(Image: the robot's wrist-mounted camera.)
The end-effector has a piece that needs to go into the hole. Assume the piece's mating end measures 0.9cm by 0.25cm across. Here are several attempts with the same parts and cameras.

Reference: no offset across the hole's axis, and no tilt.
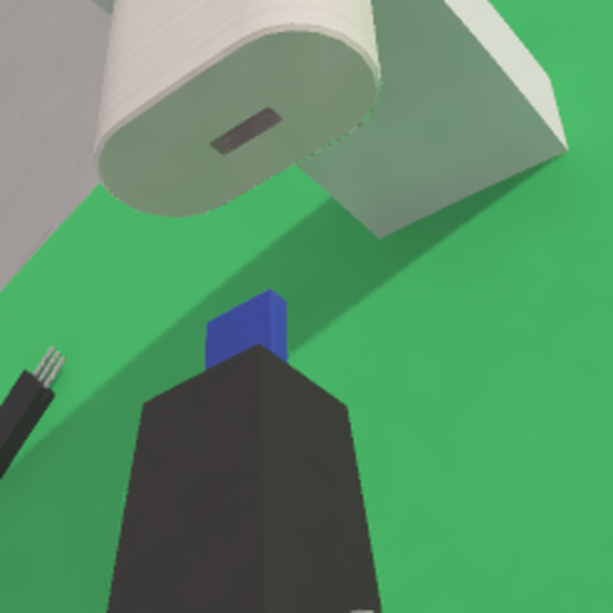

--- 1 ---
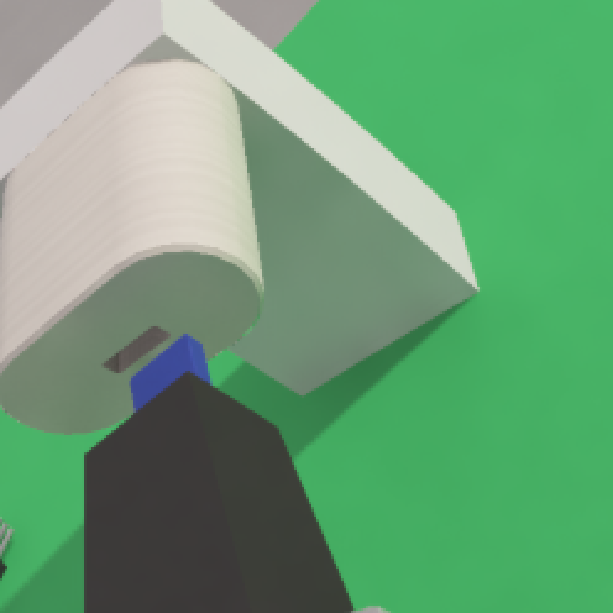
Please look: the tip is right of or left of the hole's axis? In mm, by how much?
right, 3.2 mm
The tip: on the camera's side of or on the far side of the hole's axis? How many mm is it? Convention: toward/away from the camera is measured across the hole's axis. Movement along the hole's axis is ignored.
camera's side, 7.1 mm
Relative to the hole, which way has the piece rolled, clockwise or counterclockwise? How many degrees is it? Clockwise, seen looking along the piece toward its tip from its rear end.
clockwise, 2 degrees

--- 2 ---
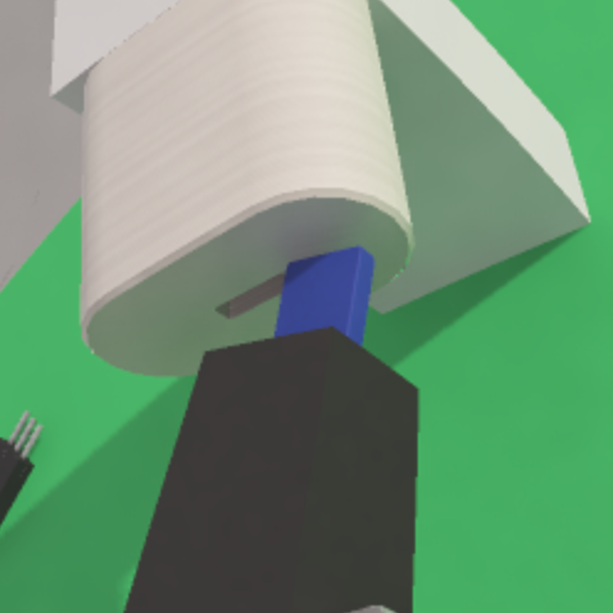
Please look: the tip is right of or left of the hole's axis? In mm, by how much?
right, 7.6 mm
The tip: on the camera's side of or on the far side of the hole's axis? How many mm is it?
camera's side, 6.9 mm
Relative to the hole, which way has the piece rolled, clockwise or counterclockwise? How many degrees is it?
0 degrees

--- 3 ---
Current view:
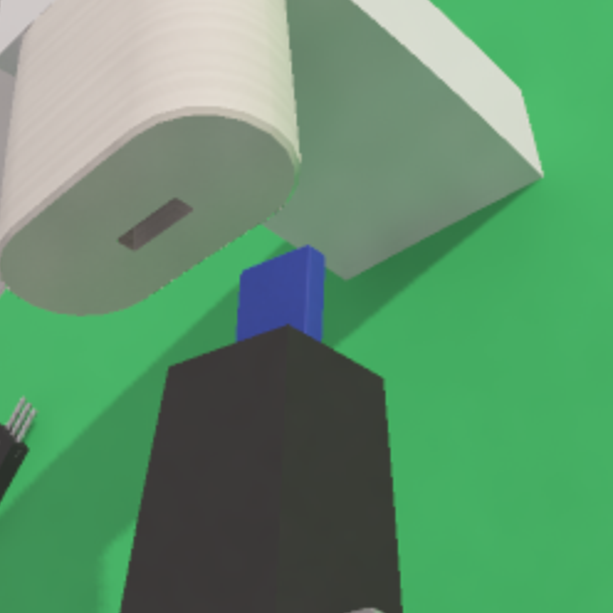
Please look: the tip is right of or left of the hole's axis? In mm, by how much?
right, 12.7 mm
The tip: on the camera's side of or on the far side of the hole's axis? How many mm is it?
camera's side, 4.7 mm
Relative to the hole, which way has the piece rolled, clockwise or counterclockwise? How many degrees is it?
clockwise, 1 degree

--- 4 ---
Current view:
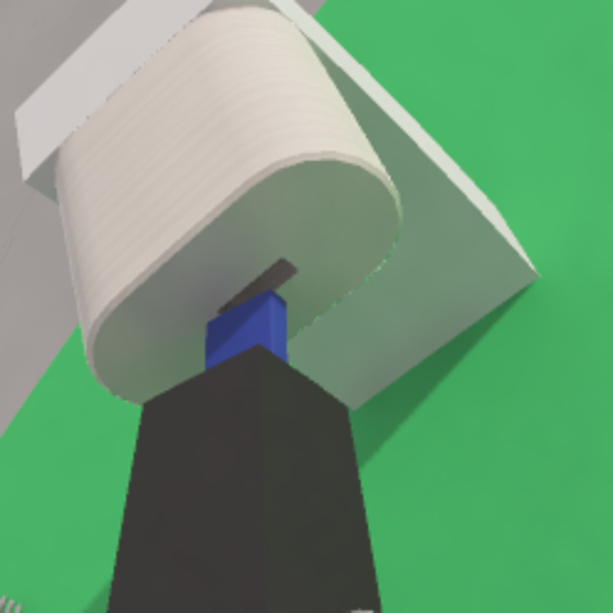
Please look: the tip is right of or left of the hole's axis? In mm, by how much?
left, 1.9 mm
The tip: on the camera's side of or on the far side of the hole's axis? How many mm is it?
far side, 0.9 mm
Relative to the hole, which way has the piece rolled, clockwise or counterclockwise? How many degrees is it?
0 degrees
